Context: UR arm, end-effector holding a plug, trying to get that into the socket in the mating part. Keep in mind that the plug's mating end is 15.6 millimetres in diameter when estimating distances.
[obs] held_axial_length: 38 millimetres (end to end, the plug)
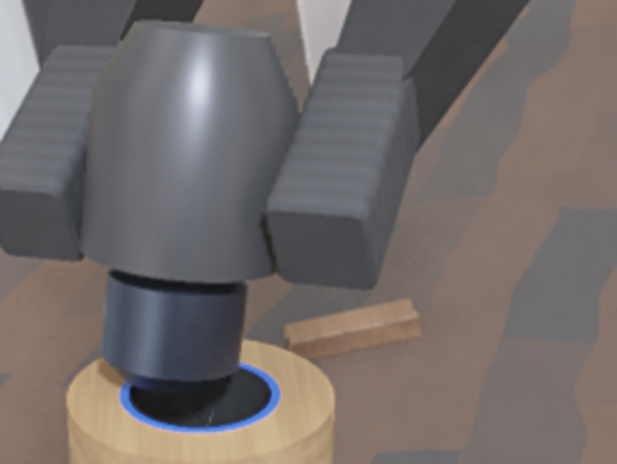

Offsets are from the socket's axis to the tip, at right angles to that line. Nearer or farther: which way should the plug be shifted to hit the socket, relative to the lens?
Nearer
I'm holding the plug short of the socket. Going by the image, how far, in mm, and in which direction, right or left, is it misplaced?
3.5 mm, left
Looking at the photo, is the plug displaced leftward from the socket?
Yes
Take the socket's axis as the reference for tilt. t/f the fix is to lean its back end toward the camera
true
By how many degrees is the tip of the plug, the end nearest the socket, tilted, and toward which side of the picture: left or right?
7° to the left
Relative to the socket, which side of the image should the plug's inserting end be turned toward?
Right
